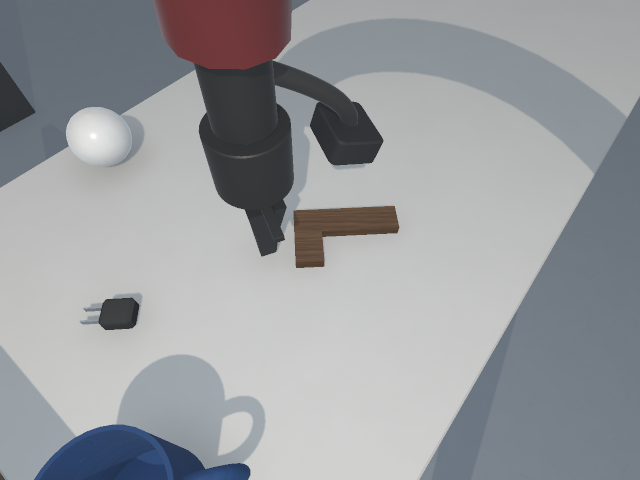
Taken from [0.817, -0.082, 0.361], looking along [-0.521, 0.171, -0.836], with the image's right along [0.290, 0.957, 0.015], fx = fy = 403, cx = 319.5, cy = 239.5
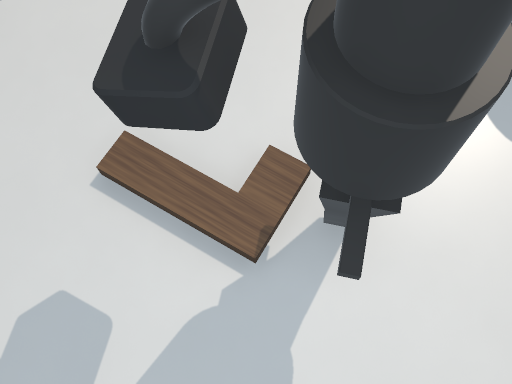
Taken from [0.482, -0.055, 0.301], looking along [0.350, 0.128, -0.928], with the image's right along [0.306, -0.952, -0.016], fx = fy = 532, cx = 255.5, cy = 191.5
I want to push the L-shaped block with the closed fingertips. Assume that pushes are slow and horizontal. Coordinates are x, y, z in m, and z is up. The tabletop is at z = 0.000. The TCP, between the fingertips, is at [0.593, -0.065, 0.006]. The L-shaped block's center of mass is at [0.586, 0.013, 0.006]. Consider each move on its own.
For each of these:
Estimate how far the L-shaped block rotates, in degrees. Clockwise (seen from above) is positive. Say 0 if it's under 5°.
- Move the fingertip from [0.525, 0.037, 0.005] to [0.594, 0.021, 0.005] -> 15
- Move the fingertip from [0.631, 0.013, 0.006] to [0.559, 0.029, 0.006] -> -23
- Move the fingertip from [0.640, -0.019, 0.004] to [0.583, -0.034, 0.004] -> 33
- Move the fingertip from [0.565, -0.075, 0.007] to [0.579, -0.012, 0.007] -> 0
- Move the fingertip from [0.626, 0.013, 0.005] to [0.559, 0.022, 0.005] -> -18
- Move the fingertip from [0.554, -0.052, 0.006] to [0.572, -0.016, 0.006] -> 0
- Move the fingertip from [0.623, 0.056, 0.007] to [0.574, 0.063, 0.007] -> -26
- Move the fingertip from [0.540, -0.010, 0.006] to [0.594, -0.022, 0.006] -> -35
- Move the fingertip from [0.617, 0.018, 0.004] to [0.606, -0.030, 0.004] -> 20
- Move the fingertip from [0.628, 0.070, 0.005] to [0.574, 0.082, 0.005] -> -25
